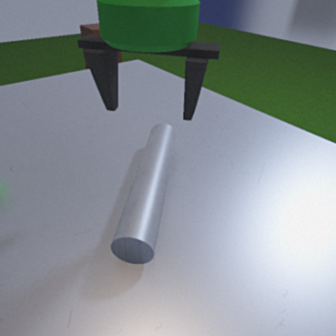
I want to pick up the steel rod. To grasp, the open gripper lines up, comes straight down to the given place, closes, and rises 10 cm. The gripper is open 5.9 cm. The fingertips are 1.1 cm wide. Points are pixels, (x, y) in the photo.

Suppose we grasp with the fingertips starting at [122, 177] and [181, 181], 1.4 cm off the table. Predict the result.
It's held firmly, and lifts cleanly.
